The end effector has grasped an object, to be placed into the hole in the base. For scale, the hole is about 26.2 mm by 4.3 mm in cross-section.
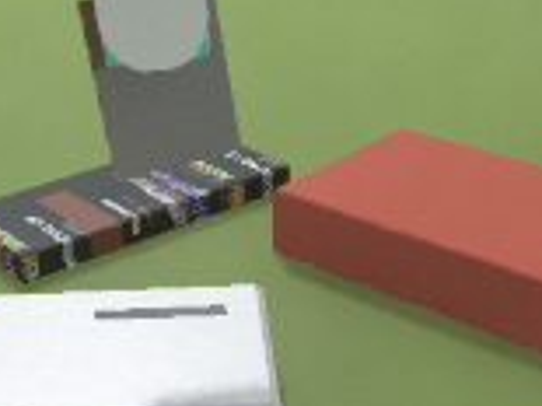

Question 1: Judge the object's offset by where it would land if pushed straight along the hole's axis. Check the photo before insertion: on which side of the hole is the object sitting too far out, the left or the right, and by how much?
The right, 5 mm

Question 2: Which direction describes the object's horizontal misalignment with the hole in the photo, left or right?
Right

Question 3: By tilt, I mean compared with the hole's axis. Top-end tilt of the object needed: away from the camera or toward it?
The top end needs tilting 10° toward the camera.

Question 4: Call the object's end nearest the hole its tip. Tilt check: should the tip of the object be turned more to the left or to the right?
left

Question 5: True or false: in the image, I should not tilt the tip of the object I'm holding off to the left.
False

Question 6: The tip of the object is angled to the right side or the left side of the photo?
It is angled to the right side.
